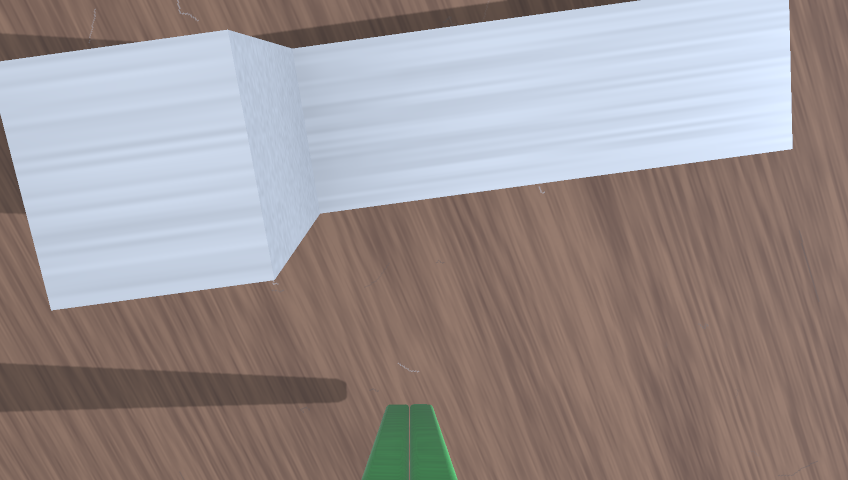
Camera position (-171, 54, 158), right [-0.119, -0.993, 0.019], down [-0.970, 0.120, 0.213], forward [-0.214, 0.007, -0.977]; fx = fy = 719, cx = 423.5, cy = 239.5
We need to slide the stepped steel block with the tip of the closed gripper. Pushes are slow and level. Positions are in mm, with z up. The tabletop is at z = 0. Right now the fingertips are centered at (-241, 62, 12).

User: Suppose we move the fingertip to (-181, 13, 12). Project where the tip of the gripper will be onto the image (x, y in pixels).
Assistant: (613, 109)

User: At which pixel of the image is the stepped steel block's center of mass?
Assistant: (362, 127)

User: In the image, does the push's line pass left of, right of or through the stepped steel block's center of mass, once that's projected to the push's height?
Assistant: Right of it

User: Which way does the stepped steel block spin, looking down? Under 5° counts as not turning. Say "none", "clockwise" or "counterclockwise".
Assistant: counterclockwise
